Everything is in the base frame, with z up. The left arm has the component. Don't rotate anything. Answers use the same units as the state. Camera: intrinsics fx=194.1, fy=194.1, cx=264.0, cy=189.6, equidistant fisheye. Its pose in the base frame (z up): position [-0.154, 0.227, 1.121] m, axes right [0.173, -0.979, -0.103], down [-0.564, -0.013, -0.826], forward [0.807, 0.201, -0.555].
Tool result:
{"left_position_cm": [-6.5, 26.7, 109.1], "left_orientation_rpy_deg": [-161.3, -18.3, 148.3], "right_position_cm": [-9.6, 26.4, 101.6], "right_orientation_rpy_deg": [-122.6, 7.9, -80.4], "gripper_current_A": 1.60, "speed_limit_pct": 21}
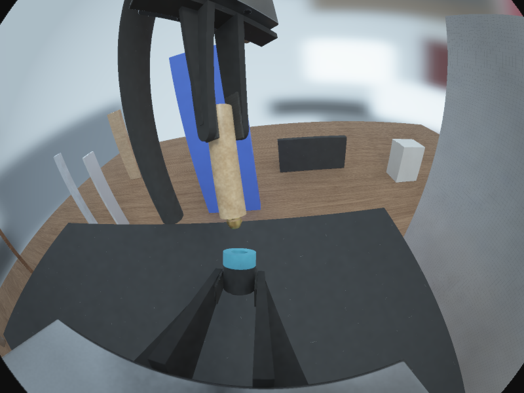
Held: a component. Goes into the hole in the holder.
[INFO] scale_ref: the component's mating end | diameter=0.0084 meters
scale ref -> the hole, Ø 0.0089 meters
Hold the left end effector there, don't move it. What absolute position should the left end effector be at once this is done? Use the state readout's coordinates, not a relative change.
[-6.5, 26.7, 109.1]
